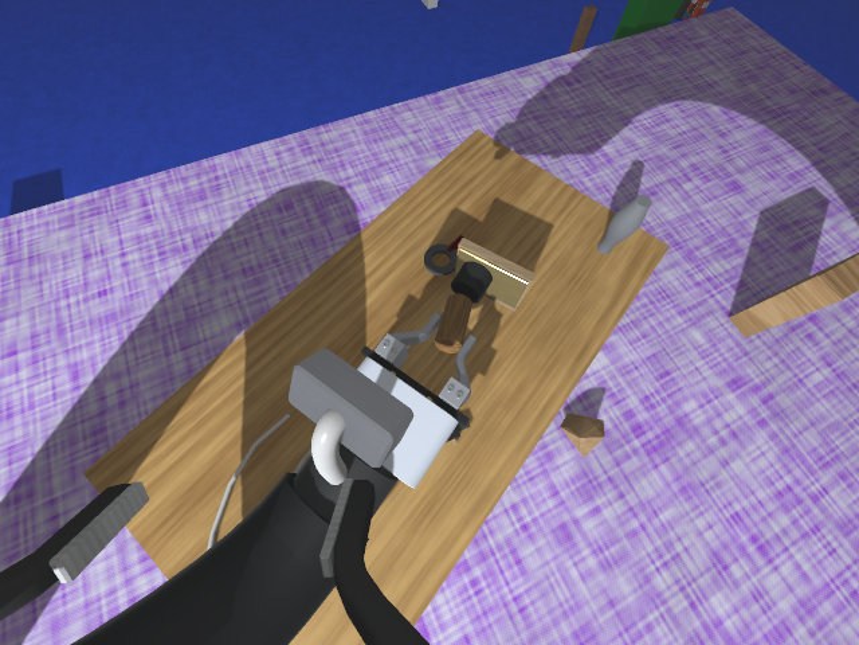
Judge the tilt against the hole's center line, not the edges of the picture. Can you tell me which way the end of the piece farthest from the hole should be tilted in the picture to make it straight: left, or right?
Left
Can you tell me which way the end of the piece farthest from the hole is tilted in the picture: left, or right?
Right
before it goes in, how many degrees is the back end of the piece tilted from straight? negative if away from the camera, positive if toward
+14.4°
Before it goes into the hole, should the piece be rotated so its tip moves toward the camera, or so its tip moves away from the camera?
It should be rotated so its tip moves toward the camera.
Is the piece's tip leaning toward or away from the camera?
It's leaning away from the camera.
